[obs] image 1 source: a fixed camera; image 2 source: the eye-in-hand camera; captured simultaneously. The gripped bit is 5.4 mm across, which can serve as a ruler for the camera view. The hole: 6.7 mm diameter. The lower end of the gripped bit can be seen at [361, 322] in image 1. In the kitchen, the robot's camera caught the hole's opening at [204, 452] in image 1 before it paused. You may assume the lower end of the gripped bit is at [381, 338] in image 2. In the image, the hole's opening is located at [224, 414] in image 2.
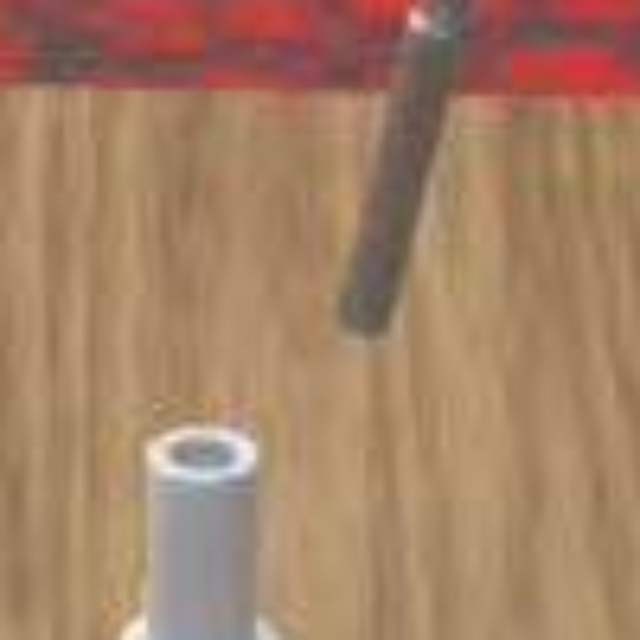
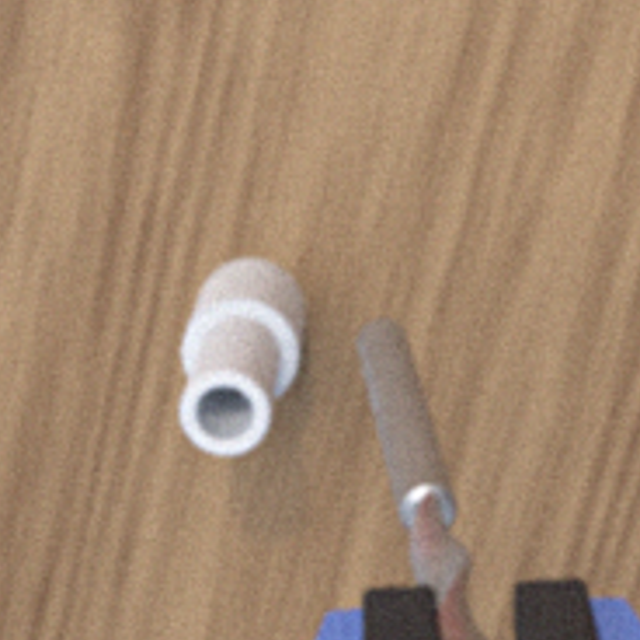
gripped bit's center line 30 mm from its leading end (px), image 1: [431, 48]
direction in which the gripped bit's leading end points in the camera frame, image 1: [-0.22, 0.83, 0.52]
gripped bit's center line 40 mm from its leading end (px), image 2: [441, 558]
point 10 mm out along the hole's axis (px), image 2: [215, 450]
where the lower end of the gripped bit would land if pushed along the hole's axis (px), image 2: [382, 320]
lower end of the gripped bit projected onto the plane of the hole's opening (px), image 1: [359, 377]
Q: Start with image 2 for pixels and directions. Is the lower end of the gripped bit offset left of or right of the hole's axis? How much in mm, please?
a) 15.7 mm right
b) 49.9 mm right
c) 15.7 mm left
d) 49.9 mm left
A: a
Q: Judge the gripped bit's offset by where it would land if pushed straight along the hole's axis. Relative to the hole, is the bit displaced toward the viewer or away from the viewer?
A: Toward the viewer
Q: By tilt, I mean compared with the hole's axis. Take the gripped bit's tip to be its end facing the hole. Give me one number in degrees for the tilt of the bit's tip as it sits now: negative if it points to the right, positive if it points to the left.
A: +10°
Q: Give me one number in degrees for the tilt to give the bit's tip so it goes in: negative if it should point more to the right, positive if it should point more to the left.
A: -10°
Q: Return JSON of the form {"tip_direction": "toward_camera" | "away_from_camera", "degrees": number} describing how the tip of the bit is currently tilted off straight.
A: {"tip_direction": "toward_camera", "degrees": 8}
